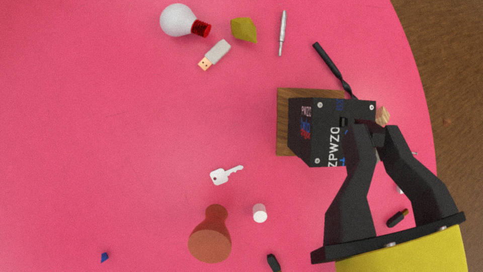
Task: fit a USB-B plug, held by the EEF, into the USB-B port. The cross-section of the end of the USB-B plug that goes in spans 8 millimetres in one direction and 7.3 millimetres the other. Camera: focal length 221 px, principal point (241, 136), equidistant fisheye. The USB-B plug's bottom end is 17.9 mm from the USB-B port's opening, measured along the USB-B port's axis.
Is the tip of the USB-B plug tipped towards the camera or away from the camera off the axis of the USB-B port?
away
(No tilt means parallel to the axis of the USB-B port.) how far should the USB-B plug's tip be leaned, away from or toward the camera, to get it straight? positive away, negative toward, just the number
-13.7°
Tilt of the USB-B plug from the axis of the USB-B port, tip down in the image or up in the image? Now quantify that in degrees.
up, 7.9 deg
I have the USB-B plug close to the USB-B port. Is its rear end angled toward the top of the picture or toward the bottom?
Bottom
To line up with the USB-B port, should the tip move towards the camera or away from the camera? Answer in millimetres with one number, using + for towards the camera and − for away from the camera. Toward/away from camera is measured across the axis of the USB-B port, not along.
3.8
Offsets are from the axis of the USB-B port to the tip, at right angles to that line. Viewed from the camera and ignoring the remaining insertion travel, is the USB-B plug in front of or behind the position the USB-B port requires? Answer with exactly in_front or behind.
behind
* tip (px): (359, 124)
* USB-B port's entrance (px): (343, 122)
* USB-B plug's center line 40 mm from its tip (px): (377, 139)
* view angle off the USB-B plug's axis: 18.8 deg
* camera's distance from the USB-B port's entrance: 17.7 cm
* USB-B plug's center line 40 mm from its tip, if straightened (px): (393, 132)
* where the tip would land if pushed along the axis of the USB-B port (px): (347, 122)
